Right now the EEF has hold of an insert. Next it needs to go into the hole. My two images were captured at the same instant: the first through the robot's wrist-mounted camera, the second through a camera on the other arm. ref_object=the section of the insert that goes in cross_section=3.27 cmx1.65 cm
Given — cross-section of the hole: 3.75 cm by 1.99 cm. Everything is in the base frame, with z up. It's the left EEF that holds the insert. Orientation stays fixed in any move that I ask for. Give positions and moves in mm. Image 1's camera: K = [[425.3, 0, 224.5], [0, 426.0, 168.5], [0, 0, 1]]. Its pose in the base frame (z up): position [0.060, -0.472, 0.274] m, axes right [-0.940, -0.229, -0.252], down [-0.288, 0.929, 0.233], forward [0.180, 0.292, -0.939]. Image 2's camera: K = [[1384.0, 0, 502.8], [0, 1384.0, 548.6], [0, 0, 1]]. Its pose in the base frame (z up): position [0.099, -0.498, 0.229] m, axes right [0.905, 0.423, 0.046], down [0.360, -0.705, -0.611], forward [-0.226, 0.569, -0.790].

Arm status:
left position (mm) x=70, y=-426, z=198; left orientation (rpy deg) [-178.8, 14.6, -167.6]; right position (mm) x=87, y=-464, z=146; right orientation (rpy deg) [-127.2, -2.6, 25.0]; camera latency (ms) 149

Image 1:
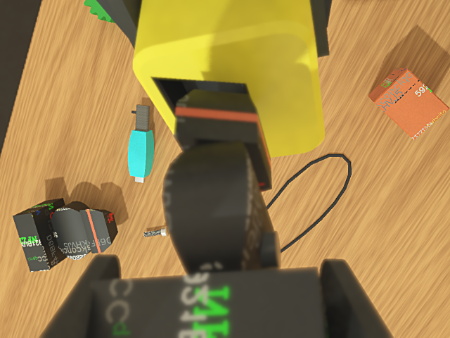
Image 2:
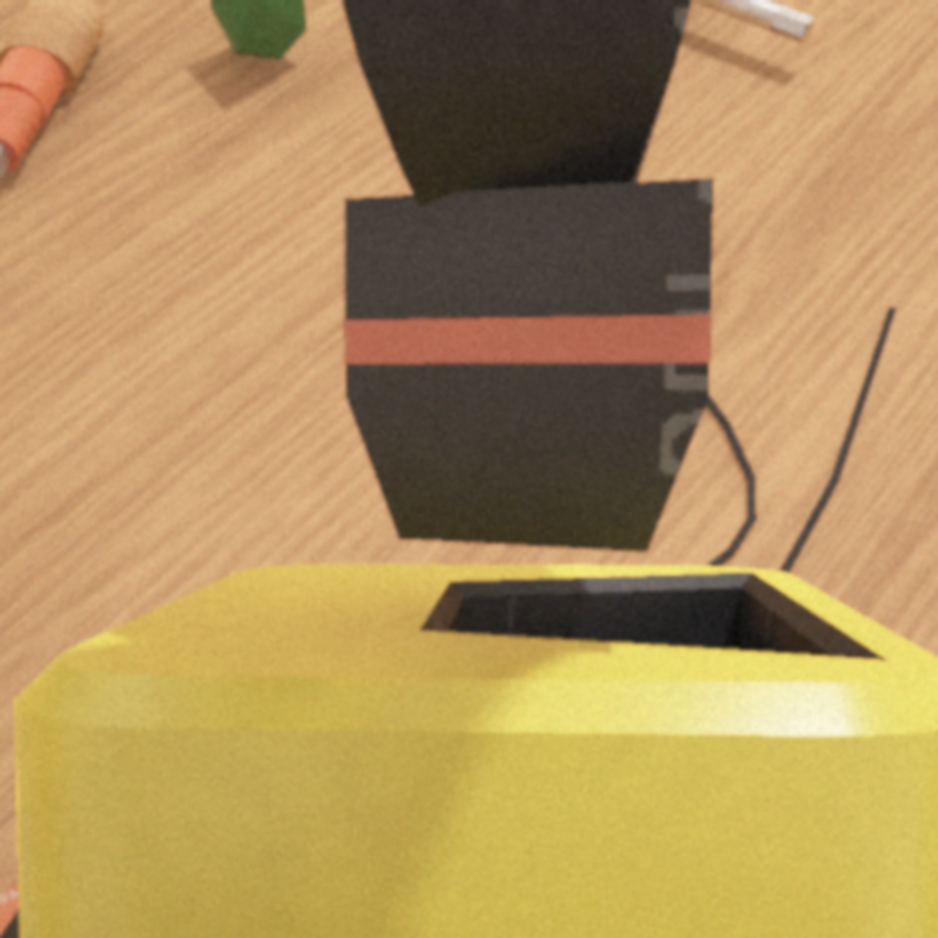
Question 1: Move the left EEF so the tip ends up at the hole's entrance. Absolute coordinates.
x=75, y=-423, z=191
